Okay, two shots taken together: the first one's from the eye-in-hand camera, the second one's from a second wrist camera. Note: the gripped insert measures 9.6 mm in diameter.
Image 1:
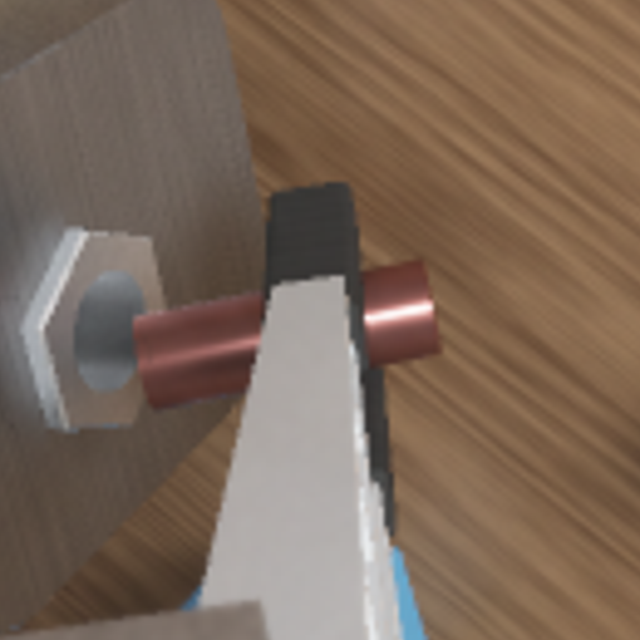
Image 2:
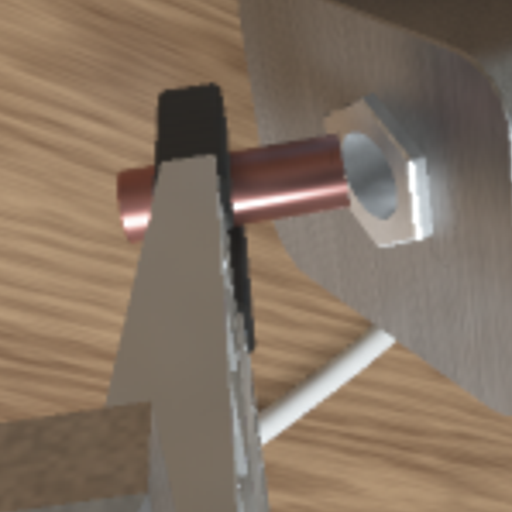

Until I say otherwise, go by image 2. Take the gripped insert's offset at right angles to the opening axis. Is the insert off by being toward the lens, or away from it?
Toward the lens, 2.2 mm.
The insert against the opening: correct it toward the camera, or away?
away
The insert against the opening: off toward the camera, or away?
toward the camera
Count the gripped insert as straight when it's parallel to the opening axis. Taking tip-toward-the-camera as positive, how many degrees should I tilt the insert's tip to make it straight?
-27 degrees
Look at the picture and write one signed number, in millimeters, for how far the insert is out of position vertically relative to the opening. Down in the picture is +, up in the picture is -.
-1.9 mm
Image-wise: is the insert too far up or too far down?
Too far up
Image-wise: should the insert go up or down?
Down
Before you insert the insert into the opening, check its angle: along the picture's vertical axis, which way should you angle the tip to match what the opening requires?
Up
